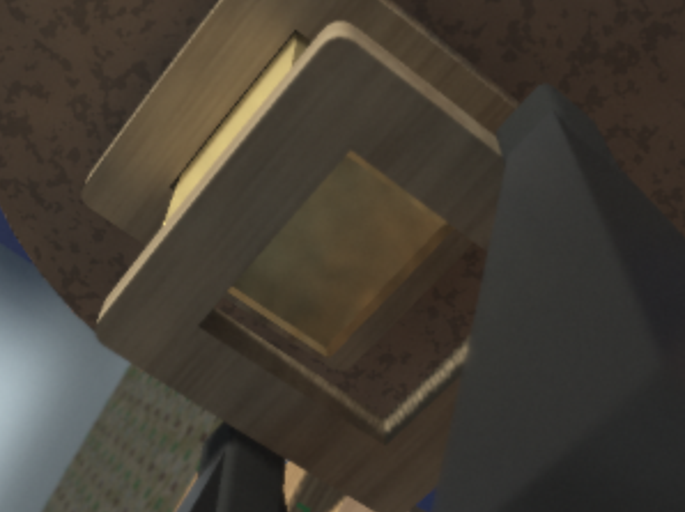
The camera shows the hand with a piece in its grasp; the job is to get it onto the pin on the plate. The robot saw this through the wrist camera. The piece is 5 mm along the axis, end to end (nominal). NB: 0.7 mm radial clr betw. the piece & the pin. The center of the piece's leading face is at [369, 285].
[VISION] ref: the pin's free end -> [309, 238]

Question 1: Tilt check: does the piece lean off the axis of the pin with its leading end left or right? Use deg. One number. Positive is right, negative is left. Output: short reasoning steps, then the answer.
Leading end at [369, 285]
10 mm back along its center line: [370, 339]
If it were straight, that would be at [370, 339]
The difference has a component of 0.0 px right
At about 10.52 px/mm, that's 0.0 / 10.52 = 0.0 mm
Its tail end leans asin(0.0 / 10) = 0° that way
=> 0
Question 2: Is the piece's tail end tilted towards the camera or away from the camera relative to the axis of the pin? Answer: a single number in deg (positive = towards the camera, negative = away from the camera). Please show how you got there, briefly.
If it were straight, the piece would be seen about 31° from end-on
It's seen about 31° from end-on
Its tail end leans 31 - 31 = 0°
=> 0
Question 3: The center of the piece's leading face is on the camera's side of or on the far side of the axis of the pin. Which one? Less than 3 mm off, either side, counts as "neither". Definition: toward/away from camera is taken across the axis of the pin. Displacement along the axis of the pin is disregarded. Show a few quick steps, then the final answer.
Leading end at [369, 285], pin at [309, 238]
Gap along the axis ≈ 1.5 mm
Pushed straight on, it lands at [369, 277]
Its miss has a component of 37.9 px away from the camera
Scale that way ≈ 8.43 px/mm
Offset = 37.9 / 8.43 = 4.5 mm
=> Far side
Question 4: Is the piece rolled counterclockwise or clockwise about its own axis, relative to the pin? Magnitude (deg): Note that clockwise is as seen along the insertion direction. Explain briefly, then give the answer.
Across its leading end, its midline runs from [206, 171] to [513, 385]
Matched to the pin, that would run from [205, 171] to [513, 385]
So it's rolled about 0°
=> 0°
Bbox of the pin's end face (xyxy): [179, 114, 442, 347]
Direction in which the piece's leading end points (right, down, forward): [0.00, -0.50, 0.86]
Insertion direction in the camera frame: [0.00, -0.50, 0.86]
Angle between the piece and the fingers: 0°
